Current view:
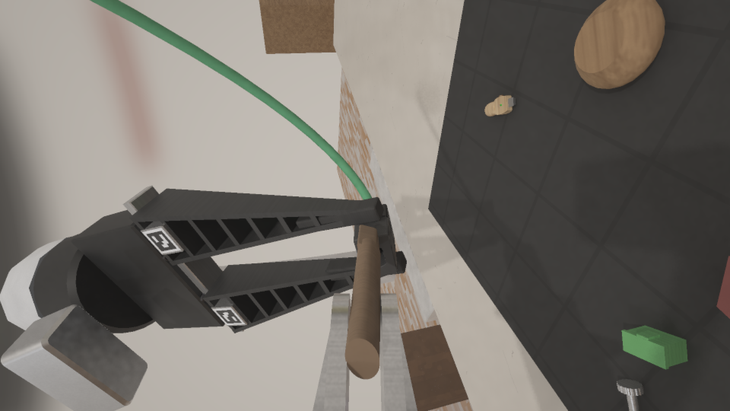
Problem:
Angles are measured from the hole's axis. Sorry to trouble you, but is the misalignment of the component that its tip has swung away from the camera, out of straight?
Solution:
Yes
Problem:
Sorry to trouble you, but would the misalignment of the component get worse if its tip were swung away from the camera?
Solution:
Yes
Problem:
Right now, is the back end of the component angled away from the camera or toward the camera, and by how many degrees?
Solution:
Toward the camera, 9 degrees
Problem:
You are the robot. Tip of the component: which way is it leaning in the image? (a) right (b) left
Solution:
a
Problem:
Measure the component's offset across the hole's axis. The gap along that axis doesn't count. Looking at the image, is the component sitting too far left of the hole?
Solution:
Yes
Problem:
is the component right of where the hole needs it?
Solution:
no
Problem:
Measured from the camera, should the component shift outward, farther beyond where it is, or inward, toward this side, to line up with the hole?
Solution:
Outward
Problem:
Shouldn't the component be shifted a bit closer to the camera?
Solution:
No
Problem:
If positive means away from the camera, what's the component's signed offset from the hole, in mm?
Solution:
-11.5 mm
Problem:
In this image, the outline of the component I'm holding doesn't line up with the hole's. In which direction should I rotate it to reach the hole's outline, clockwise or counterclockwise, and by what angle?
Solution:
Counterclockwise, 4°.
